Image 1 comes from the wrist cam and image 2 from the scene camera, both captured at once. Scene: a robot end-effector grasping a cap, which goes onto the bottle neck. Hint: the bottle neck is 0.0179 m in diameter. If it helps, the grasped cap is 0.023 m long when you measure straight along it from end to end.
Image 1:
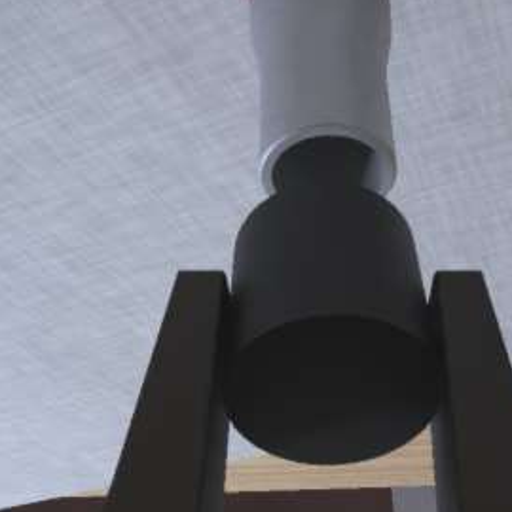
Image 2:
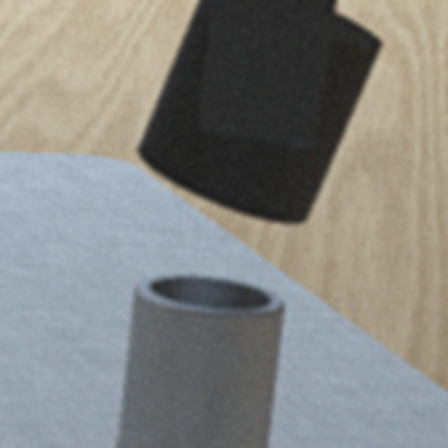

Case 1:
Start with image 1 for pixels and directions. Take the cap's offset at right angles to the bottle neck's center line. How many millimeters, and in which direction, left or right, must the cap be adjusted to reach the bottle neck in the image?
1 mm, right

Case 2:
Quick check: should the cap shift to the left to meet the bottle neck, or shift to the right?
It should shift to the right.

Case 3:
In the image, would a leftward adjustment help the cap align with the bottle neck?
No

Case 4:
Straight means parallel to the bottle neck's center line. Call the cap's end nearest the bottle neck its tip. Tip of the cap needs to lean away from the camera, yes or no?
No
